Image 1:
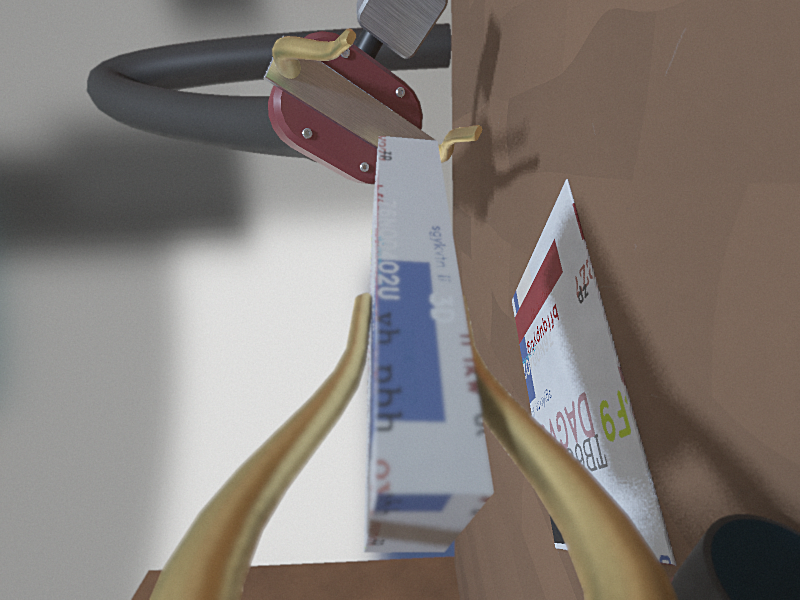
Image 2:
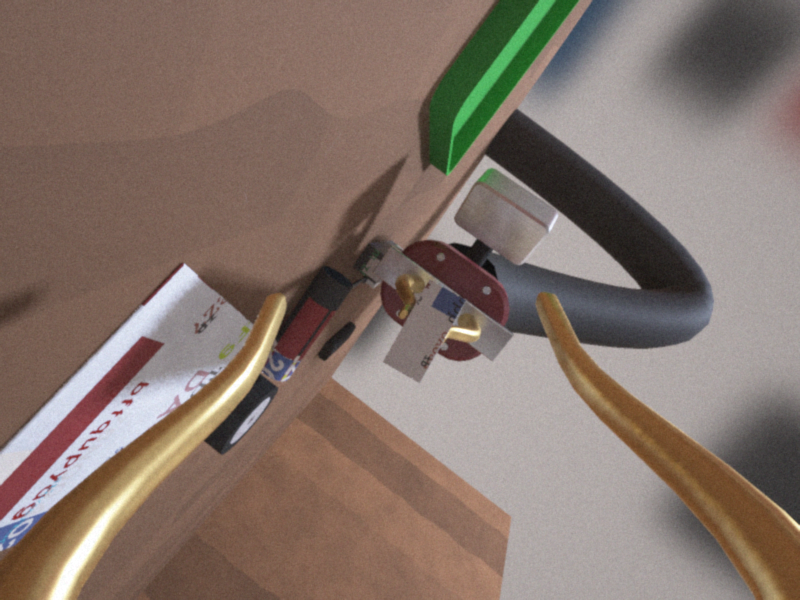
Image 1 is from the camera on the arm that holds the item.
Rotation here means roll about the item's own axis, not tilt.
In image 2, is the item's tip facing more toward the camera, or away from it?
Toward

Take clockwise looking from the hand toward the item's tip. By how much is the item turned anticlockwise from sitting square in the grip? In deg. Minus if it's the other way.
-7

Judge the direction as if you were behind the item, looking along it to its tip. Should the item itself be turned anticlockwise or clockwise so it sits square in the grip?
Anticlockwise

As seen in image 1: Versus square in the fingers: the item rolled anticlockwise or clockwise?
Clockwise

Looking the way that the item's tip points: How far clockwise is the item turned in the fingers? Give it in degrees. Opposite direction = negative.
7
